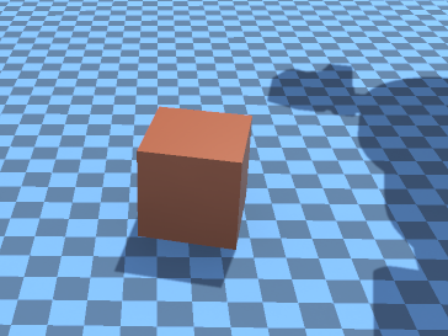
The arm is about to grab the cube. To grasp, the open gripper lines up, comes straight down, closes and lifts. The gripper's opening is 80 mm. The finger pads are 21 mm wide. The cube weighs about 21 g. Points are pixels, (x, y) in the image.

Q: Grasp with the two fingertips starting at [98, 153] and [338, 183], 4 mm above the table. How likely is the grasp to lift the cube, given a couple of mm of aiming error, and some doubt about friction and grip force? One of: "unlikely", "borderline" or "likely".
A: borderline
